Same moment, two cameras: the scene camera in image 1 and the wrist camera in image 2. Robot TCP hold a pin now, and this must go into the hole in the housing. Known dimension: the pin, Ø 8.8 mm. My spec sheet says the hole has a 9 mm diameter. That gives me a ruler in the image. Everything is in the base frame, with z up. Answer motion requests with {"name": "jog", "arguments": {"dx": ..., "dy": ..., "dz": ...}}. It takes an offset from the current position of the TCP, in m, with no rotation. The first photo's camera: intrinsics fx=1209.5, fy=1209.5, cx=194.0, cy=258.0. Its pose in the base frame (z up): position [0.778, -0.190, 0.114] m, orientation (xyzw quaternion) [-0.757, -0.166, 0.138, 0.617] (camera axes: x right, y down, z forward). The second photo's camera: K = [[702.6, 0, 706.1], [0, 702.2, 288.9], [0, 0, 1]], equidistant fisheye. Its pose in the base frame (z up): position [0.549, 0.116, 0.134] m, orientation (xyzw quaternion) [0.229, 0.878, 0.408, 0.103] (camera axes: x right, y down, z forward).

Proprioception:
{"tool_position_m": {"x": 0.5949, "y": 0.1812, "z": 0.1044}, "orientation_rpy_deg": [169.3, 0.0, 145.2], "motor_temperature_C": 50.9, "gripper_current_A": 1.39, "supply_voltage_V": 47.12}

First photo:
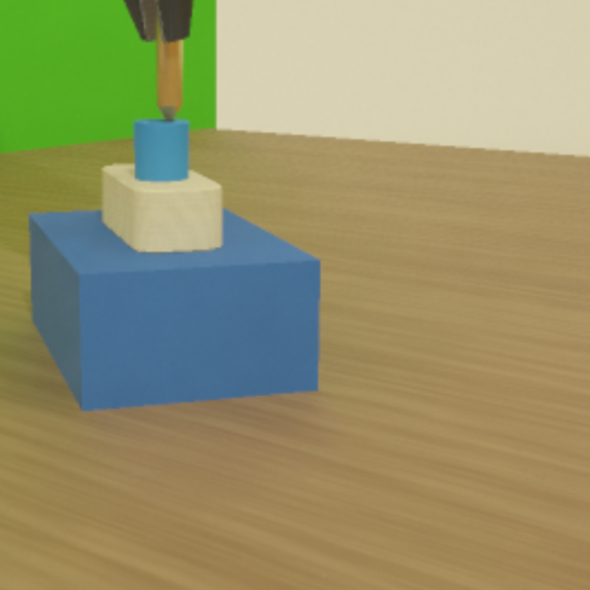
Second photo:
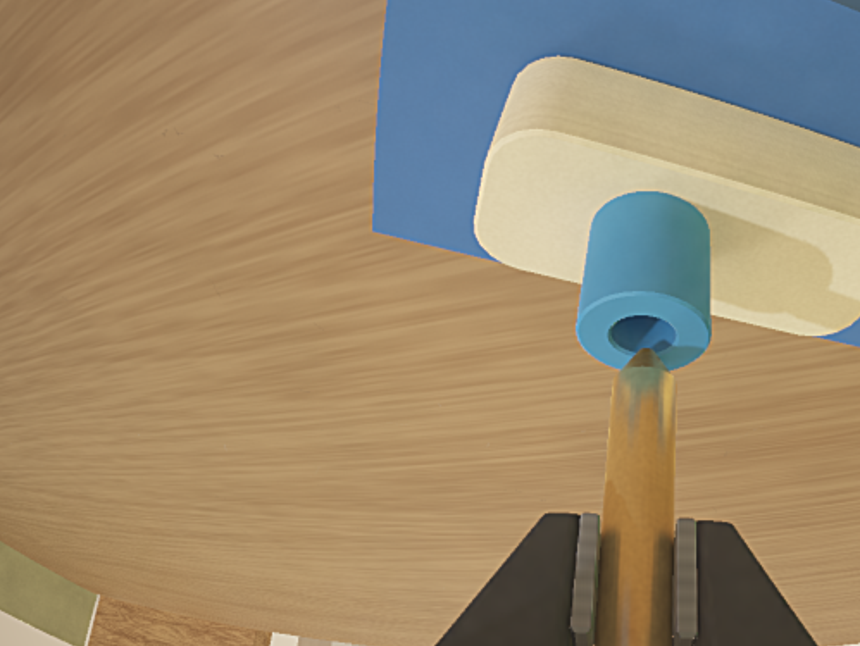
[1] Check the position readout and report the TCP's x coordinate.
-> 0.5949
